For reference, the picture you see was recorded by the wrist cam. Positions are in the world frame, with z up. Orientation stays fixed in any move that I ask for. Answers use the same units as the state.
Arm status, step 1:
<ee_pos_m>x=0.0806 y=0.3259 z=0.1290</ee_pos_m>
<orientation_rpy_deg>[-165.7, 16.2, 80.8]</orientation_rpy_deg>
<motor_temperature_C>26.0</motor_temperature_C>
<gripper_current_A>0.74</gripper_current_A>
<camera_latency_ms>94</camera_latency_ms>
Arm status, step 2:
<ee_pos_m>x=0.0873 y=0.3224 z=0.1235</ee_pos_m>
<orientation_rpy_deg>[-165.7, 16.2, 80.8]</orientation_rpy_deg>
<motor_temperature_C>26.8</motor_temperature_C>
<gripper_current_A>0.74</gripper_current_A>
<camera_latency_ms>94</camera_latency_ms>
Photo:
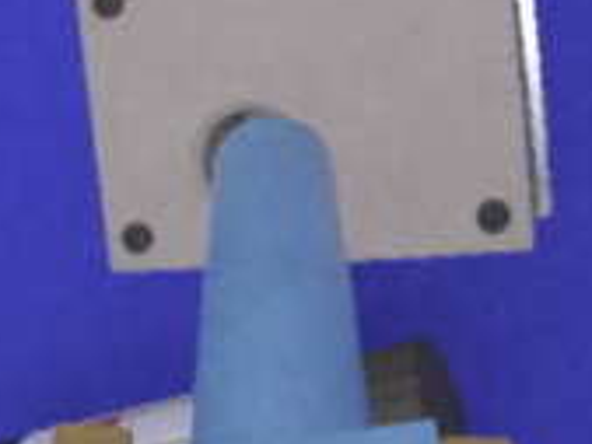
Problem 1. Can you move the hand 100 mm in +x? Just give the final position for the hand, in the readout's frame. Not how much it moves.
x=0.1873 y=0.3224 z=0.1235
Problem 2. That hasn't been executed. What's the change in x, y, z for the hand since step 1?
x=0.0067 y=-0.0035 z=-0.0055
